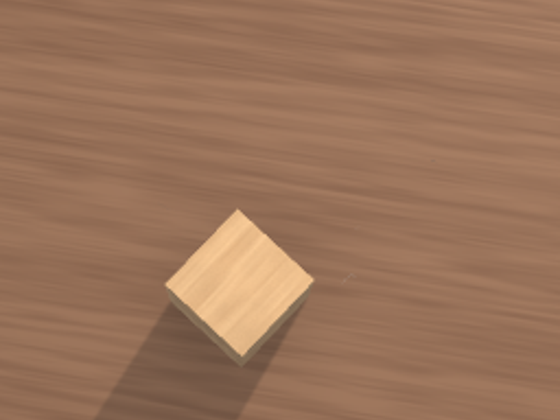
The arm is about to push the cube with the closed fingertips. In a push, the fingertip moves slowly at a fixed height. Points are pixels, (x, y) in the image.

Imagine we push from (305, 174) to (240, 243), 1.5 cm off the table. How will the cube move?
It slides, and turns counterclockwise by about 30° (seen from above).
